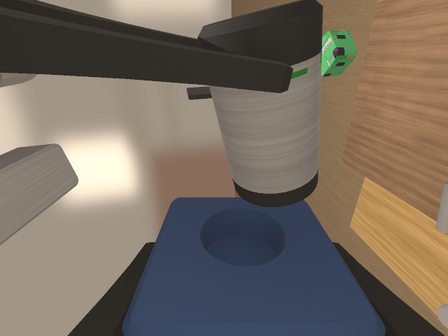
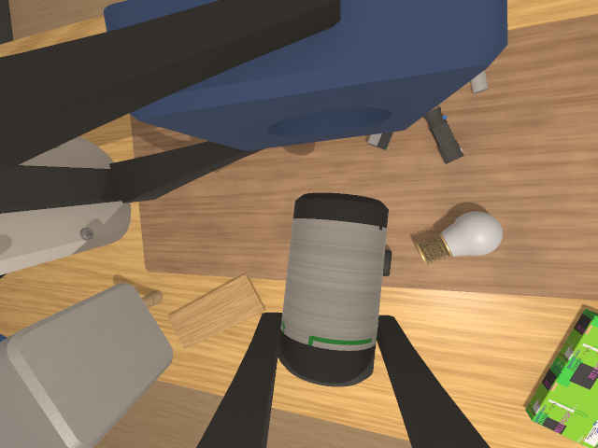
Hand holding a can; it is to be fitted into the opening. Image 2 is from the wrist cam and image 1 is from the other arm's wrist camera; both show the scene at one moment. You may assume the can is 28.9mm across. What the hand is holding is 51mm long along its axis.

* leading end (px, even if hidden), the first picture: [274, 182]
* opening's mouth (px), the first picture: [242, 232]
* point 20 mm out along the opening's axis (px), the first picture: [244, 187]
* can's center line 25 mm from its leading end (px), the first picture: [267, 117]
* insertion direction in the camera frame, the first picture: [0.00, 0.92, 0.40]
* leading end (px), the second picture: [341, 200]
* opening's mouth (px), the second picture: [328, 124]
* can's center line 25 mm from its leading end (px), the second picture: [333, 280]
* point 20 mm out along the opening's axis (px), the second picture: [334, 199]
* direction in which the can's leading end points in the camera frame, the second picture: [0.11, -0.99, 0.05]
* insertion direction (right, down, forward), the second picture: [-0.11, -0.98, -0.14]
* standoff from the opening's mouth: 21.3 mm
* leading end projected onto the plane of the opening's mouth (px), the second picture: [335, 130]
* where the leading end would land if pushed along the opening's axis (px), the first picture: [269, 229]
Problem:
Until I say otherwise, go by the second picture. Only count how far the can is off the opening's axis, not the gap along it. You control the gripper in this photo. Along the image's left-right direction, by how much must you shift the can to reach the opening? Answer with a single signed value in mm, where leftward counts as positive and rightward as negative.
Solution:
+1.9 mm
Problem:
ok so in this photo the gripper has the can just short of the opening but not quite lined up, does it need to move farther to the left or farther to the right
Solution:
farther to the left
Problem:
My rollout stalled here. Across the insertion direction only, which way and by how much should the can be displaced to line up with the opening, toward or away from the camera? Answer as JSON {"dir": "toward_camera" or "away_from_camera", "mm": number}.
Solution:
{"dir": "toward_camera", "mm": 11.0}
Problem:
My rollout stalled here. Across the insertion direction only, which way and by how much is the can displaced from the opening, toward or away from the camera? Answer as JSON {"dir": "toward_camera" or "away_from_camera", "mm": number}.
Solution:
{"dir": "away_from_camera", "mm": 11.0}
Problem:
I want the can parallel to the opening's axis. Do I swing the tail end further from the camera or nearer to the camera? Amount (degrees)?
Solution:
further, 12°
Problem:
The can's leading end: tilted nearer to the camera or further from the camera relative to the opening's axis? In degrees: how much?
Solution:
further, 12°
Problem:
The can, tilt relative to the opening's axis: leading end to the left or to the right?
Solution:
right
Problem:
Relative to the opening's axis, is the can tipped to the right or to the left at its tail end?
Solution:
left
